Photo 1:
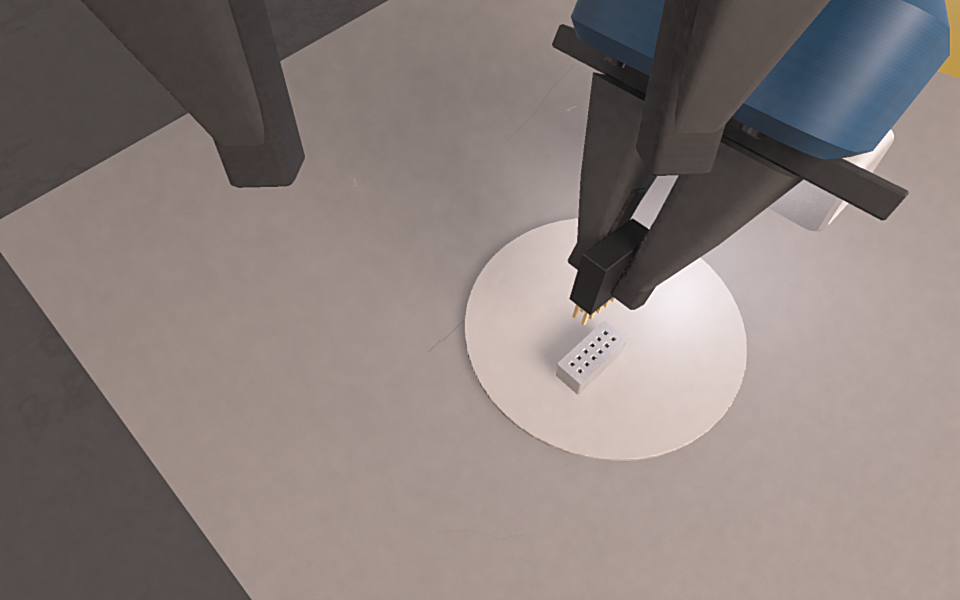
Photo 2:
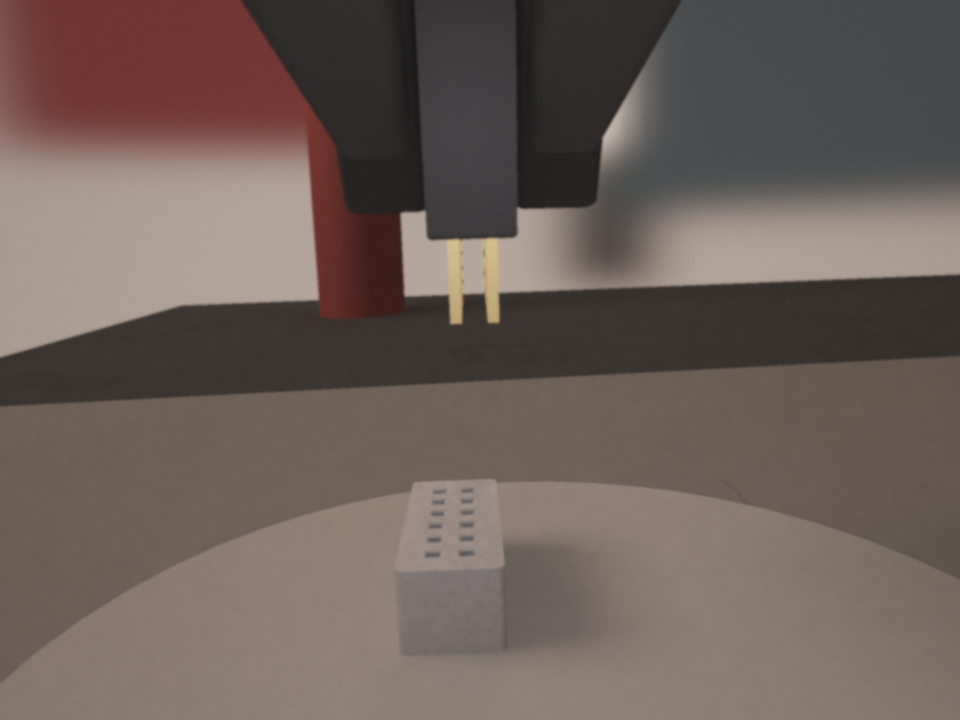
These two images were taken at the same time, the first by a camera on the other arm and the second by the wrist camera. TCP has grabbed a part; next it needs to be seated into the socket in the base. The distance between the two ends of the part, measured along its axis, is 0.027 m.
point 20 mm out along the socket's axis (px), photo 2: (444, 345)

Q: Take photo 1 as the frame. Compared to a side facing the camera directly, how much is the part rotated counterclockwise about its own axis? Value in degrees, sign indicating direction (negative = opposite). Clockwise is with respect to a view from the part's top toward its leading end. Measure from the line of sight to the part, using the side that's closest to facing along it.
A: -24
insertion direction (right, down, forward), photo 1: [0.05, 0.55, 0.84]

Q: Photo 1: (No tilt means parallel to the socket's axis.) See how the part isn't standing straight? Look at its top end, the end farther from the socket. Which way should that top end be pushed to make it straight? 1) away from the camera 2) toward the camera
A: 2

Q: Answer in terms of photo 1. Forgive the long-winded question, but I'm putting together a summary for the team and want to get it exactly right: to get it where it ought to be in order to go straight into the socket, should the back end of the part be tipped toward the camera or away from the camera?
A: Toward

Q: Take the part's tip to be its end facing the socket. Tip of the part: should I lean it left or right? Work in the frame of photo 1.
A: Right.
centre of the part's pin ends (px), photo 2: (474, 300)
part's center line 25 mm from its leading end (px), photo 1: (617, 249)
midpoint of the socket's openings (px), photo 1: (593, 351)

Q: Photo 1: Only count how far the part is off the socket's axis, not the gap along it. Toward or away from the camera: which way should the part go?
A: Toward the camera
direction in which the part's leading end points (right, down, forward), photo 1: [-0.05, 0.62, 0.78]
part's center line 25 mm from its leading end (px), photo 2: (466, 42)
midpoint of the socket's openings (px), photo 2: (452, 518)
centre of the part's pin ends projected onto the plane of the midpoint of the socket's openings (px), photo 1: (587, 343)
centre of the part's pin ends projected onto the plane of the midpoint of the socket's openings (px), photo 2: (481, 520)
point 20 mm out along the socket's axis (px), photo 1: (601, 321)
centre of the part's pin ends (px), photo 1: (597, 305)
